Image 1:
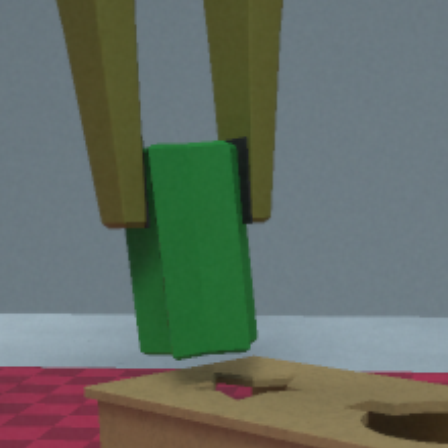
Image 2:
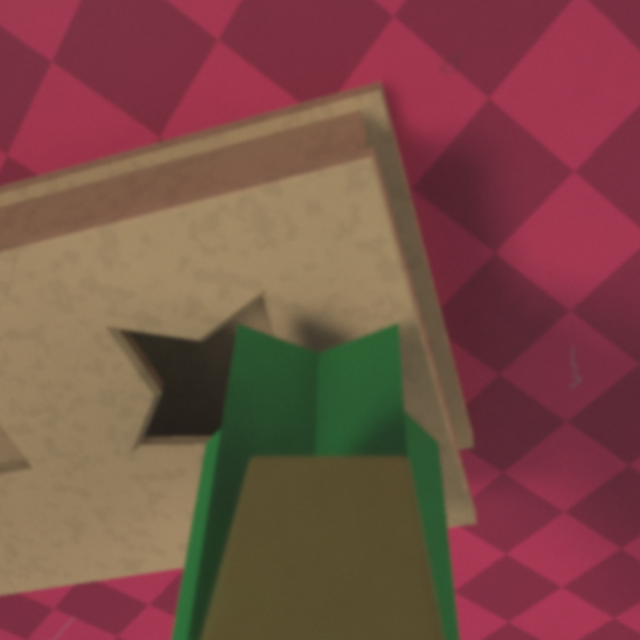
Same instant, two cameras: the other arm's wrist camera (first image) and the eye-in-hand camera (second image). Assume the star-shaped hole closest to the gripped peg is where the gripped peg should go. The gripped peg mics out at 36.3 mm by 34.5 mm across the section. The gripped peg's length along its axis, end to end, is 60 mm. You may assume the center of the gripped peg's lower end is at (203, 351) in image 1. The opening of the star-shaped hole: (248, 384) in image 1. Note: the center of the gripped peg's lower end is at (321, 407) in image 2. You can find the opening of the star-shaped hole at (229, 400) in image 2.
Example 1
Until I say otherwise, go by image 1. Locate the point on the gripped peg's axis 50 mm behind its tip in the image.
(184, 180)

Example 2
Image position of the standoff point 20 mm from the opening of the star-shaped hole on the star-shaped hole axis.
(247, 316)

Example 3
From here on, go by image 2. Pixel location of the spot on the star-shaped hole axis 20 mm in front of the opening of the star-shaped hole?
(208, 485)

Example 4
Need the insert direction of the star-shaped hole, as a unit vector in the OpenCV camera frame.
[0.06, -0.74, 0.67]

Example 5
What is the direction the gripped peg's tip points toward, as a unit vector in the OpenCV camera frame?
[-0.01, -0.70, 0.71]

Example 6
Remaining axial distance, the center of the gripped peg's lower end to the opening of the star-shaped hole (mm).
8.2 mm

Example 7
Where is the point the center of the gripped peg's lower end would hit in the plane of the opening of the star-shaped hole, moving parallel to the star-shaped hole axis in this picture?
(325, 374)

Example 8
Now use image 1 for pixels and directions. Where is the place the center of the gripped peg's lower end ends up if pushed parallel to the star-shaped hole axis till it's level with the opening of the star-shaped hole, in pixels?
(204, 377)

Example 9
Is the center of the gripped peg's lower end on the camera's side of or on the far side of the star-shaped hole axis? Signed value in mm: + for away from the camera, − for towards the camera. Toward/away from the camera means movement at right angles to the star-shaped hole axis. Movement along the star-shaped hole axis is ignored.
11.2

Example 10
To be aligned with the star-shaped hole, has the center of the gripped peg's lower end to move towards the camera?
Yes

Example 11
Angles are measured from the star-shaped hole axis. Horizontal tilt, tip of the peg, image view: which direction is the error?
Right

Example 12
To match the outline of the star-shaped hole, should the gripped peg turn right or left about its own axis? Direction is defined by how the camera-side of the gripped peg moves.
Right

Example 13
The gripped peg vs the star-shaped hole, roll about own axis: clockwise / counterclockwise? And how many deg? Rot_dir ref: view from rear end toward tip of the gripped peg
Clockwise, 16°

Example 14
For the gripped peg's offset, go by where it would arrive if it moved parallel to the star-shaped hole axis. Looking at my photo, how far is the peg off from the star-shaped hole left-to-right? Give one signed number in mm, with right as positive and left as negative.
-13.0 mm

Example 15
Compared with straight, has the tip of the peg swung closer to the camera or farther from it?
closer
